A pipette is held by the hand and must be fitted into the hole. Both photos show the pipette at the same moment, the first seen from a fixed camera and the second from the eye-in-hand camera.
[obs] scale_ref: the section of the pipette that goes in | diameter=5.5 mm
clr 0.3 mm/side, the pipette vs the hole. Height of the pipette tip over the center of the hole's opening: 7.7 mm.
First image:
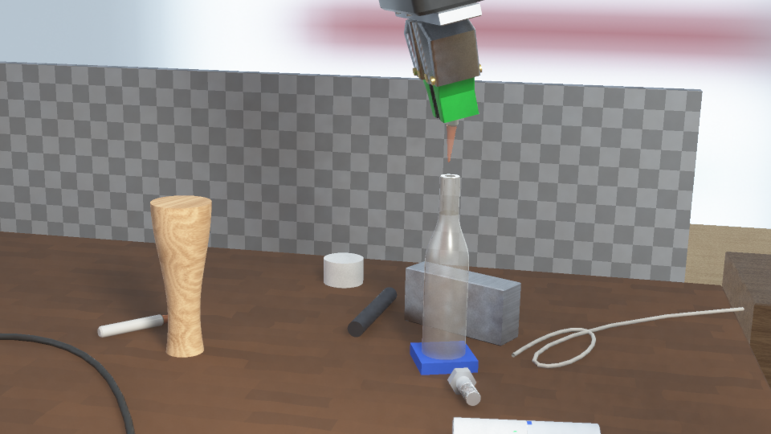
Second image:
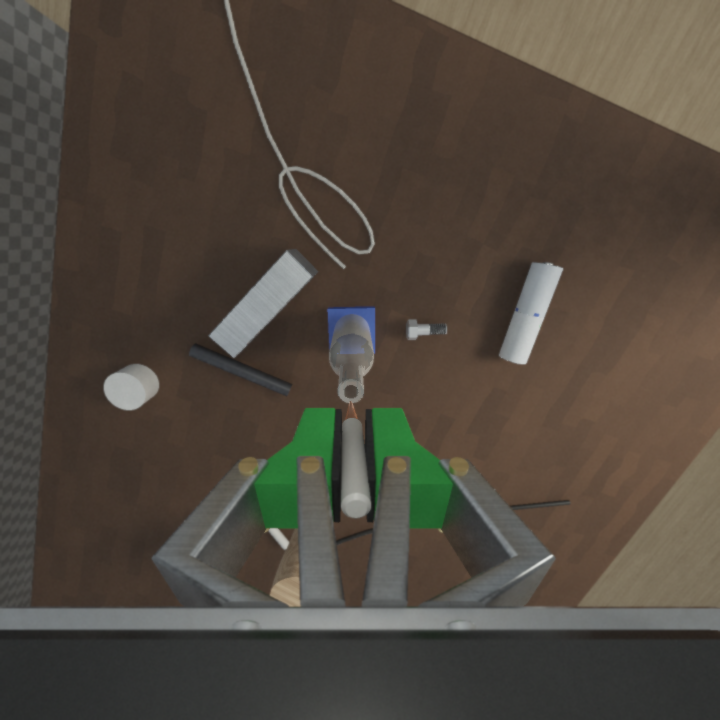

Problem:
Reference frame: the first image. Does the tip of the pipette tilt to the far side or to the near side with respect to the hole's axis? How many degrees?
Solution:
far side, 1°
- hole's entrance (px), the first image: (450, 175)
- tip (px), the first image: (448, 161)
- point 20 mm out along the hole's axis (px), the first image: (451, 139)
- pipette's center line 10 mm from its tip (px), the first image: (450, 143)
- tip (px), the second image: (350, 402)
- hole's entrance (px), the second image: (350, 391)
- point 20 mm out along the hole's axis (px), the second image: (350, 414)
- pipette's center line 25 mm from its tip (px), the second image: (352, 433)
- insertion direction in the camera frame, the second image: [0.00, -0.33, 0.94]
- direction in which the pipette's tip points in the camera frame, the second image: [-0.03, -0.29, 0.96]
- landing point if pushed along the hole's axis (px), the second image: (350, 394)
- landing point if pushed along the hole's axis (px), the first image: (448, 175)
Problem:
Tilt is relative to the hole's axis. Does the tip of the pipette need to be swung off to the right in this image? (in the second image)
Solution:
Yes.
